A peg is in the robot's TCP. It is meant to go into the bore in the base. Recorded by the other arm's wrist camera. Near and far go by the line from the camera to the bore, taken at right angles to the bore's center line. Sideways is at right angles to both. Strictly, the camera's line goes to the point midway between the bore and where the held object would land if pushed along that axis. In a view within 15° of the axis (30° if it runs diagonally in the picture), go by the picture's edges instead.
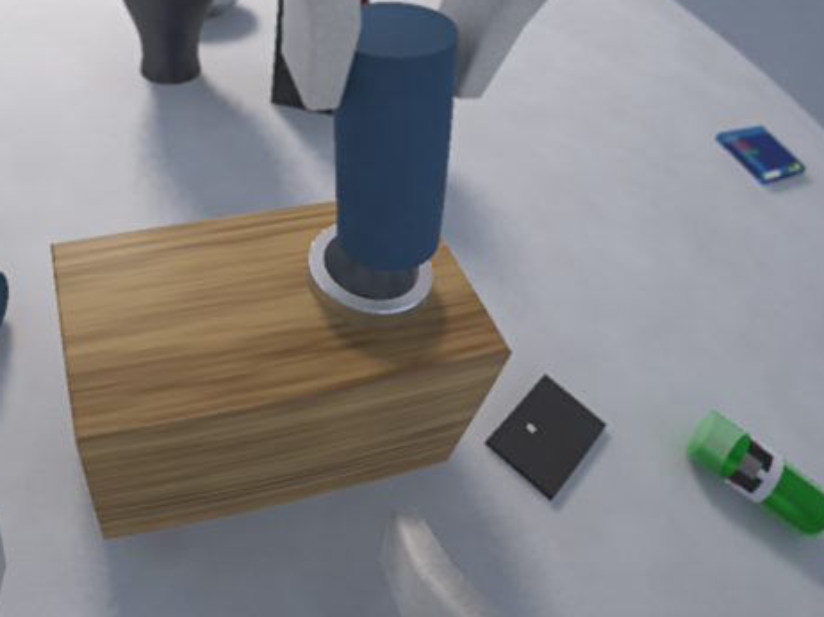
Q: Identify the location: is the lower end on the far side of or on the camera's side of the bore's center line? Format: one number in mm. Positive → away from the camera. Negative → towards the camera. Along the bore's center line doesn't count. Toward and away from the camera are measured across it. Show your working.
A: Lower end at (388, 234), bore at (371, 262)
Gap along the axis ≈ 11.2 mm
Pushed straight in, it lands at (377, 273)
Its miss has a component of 9.1 px towards the camera
Scale that way ≈ 3.42 px/mm
Offset = 9.1 / 3.42 = 2.7 mm
So: -2.7

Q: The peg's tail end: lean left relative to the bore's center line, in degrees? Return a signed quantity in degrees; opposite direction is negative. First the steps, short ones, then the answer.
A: Lower end at (388, 234)
30 mm back along its center line: (393, 99)
If it were straight, that would be at (421, 102)
The difference has a component of 28.3 px left
At about 6.05 px/mm, that's 28.3 / 6.05 = 4.7 mm
Its tail end leans asin(4.7 / 30) = 9° that way, so its lower end points right
So: +9
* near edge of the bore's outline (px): (362, 297)
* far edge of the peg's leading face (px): (396, 201)
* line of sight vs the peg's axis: 48 degrees
